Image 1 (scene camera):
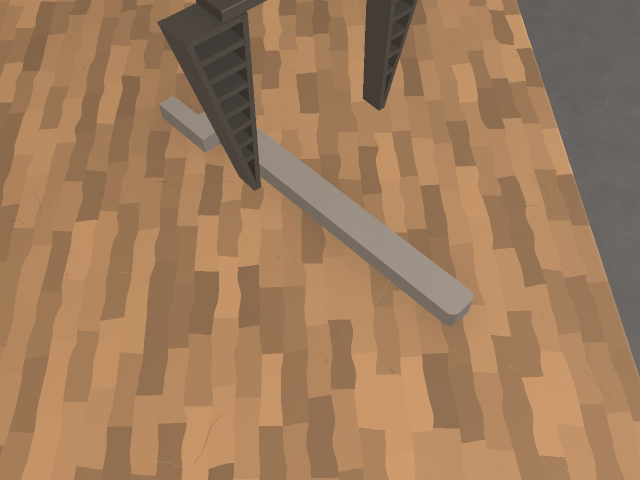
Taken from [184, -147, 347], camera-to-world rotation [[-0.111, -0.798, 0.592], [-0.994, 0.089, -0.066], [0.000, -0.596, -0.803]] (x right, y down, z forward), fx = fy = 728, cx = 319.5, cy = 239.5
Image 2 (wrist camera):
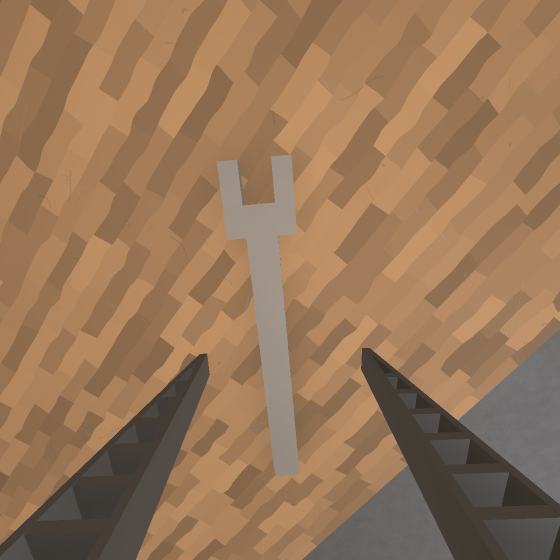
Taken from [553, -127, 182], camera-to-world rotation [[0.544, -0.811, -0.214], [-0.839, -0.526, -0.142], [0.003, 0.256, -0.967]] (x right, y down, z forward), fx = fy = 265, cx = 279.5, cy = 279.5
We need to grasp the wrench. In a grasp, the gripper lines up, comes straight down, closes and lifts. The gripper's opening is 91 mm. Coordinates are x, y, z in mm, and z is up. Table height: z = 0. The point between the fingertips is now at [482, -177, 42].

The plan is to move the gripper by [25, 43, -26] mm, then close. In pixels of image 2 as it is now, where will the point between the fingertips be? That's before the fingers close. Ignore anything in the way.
[249, 278]

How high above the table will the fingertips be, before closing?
16 mm

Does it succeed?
No.
